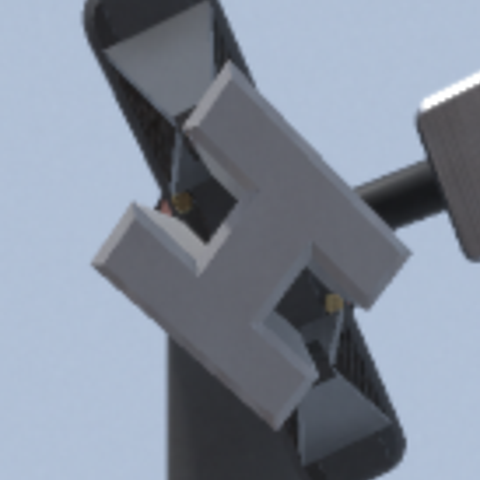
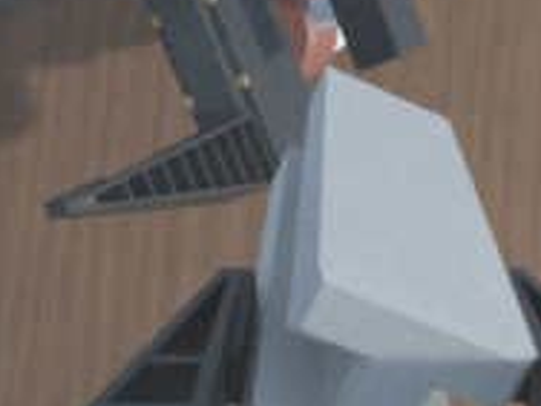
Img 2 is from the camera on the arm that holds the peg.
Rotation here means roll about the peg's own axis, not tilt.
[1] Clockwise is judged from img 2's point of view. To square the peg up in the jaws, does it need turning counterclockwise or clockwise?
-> Counterclockwise
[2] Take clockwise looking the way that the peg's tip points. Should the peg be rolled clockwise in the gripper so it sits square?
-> No
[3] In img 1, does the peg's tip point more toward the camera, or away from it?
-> Toward
